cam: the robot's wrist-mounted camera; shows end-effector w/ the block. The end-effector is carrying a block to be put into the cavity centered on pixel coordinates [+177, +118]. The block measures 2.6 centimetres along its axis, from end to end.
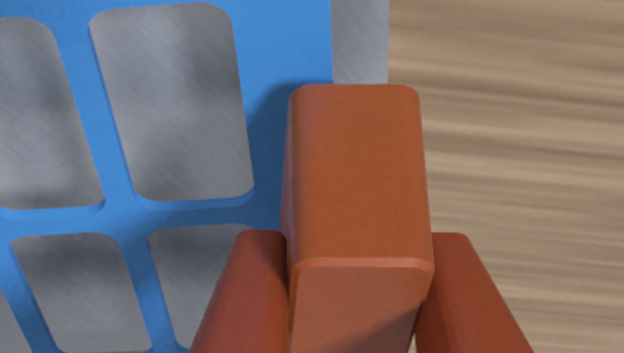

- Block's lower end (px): [342, 168]
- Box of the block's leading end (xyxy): [283, 83, 415, 237]
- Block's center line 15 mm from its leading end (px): [346, 261]
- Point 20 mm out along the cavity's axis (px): [172, 236]
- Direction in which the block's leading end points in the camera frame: [0.02, -0.89, 0.46]
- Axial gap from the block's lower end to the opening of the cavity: 2.9 mm
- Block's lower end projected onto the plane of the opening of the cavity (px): [341, 152]
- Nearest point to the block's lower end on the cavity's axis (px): [177, 134]
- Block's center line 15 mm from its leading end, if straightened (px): [347, 256]
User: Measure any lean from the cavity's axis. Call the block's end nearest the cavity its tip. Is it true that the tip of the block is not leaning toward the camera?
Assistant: No
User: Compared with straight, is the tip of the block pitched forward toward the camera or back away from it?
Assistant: The tip is pitched forward toward the camera.
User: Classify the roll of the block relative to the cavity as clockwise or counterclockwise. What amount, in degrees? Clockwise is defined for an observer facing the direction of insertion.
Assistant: 5.9 degrees clockwise
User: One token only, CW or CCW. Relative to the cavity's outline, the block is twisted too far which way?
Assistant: CW
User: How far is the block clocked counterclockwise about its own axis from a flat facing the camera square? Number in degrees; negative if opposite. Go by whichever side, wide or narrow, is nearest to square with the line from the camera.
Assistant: -6.4
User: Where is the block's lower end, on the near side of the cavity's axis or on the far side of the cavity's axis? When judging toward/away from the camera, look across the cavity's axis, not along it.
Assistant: Far side
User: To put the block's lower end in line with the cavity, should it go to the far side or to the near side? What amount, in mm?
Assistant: 7.6 mm to the near side
